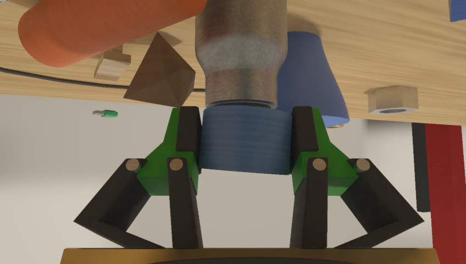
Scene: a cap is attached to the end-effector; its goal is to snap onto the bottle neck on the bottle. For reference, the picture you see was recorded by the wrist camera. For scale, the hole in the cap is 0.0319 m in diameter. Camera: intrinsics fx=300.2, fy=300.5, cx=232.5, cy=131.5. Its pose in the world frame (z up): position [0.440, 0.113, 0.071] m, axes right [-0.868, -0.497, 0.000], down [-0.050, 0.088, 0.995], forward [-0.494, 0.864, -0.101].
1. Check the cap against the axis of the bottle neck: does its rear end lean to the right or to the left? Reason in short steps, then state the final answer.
Leading end at (247, 114)
20 mm back along its center line: (243, 163)
If it were straight, that would be at (247, 163)
The difference has a component of 3.8 px to the left
At about 2.46 px/mm, that's 3.8 / 2.46 = 1.5 mm
Its rear end leans asin(1.5 / 20) = 4° that way, so its leading end points to the right
Answer: Left

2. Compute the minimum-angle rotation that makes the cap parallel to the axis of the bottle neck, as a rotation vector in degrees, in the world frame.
[1, -4, 0]

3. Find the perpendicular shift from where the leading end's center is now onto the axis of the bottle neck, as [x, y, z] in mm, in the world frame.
[0.5, 4.1, 0.0]

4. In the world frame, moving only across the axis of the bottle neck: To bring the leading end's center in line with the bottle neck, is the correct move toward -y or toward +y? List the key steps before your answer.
Move to the right ≈ -2.6 mm, along [-0.85, -0.53, 0.00]
Move away from the viewer ≈ 3.2 mm, along [-0.53, 0.85, 0.00]
y: -2.6 × -0.53 + 3.2 × 0.85 = 4.1 mm
Answer: +y

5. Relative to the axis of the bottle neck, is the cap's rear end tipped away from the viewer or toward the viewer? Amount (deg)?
Toward, 1 degree

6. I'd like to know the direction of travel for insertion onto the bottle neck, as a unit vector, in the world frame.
[0.00, 0.00, -1.00]

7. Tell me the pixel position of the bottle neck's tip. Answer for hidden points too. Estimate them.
(241, 108)

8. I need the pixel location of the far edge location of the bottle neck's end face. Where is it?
(241, 113)

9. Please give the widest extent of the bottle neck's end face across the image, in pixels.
69 px

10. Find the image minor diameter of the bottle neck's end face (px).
13 px

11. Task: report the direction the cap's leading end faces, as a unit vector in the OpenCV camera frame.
[0.08, -0.99, 0.12]

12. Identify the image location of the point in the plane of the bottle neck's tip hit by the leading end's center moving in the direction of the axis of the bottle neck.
(247, 106)

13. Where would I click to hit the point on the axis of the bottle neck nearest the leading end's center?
(241, 115)
